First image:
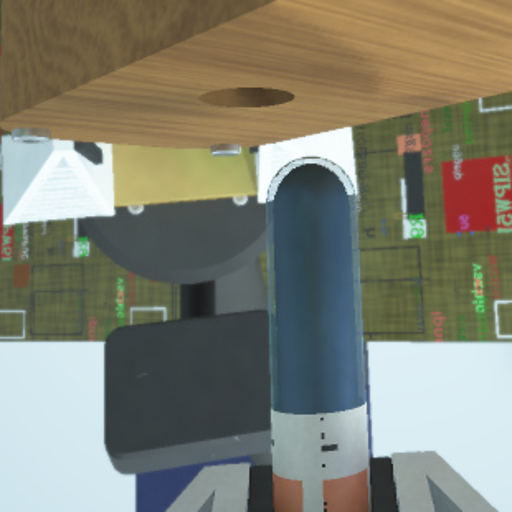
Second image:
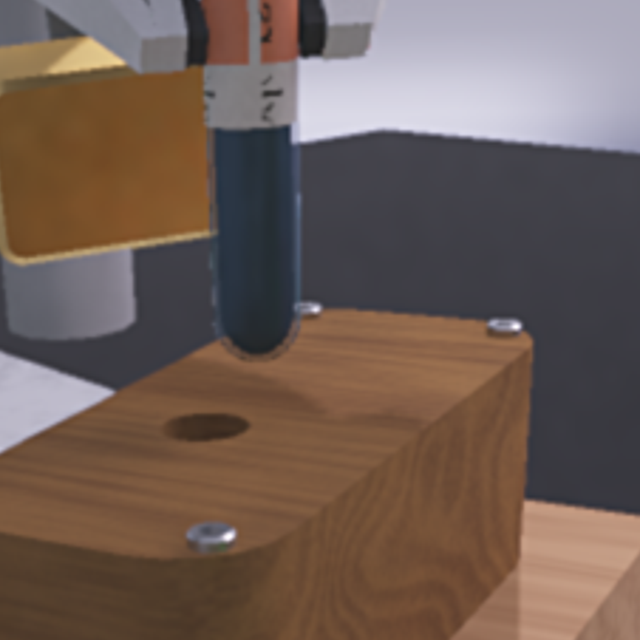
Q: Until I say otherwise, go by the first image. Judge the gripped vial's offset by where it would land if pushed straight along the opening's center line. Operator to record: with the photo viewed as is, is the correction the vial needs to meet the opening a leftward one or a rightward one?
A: Leftward
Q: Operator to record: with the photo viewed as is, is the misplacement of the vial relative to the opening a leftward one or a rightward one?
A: Rightward
